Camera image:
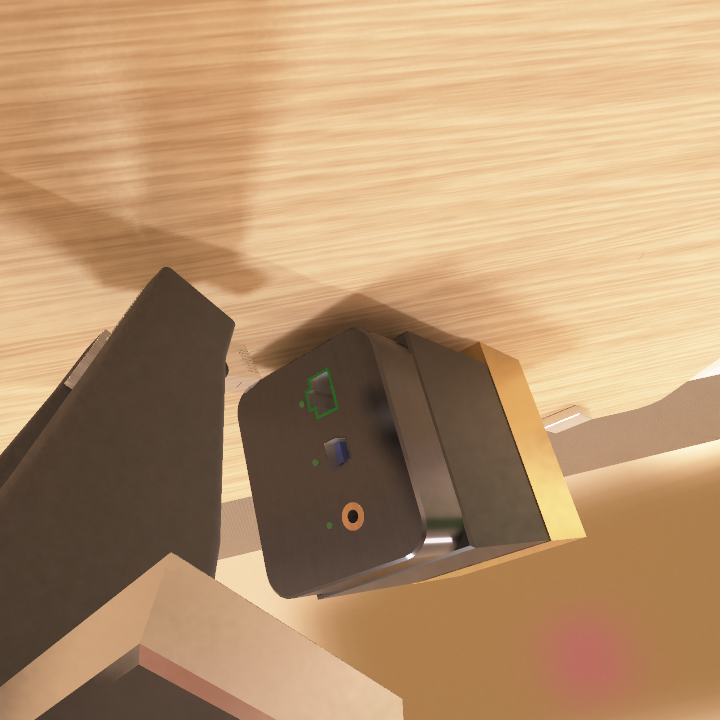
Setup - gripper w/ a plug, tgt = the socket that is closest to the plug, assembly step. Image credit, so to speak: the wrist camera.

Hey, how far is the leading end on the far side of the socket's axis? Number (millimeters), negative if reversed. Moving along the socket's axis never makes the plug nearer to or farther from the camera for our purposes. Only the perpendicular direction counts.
3
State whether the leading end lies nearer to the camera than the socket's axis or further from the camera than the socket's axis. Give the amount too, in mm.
Further, 3 mm
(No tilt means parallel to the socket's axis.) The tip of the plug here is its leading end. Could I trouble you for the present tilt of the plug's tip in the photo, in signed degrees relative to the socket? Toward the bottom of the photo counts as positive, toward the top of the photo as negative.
-5°
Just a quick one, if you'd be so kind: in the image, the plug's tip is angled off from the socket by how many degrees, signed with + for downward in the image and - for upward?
-5°
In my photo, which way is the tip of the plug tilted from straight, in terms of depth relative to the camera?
Away from the camera
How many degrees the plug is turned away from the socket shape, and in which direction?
12° counterclockwise
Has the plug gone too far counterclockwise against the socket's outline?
Yes
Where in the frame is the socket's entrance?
(322, 393)
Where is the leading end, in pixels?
(245, 368)
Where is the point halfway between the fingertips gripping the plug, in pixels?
(159, 338)
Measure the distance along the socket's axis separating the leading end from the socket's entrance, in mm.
31 mm
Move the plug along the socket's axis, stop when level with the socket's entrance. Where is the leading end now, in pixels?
(318, 385)
